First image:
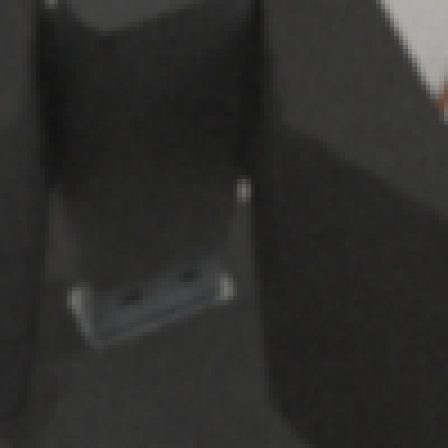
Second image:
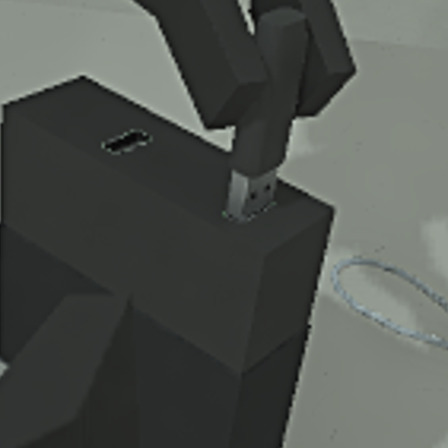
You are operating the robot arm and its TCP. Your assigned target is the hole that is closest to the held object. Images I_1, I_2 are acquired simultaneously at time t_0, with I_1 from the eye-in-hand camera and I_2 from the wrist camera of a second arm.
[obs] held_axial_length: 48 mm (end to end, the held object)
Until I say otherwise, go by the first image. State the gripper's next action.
It's lined up and straight, so guide it straight in.

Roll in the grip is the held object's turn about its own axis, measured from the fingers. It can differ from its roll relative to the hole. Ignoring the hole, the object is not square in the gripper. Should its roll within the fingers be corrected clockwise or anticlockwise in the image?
Clockwise
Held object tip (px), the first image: (150, 292)
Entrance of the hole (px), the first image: (151, 294)
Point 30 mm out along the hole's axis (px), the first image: (150, 121)
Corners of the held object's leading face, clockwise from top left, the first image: (77, 295), (202, 247), (223, 289), (97, 338)
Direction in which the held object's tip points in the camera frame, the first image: [0.00, 0.66, 0.75]
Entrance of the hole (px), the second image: (248, 208)
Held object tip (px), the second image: (248, 208)
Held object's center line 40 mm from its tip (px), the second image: (277, 50)
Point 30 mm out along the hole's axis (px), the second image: (269, 93)
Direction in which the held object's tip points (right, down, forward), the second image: [-0.17, 0.82, 0.55]
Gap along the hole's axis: 0.2 mm
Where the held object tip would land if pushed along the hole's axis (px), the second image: (248, 208)
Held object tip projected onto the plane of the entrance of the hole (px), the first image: (150, 293)
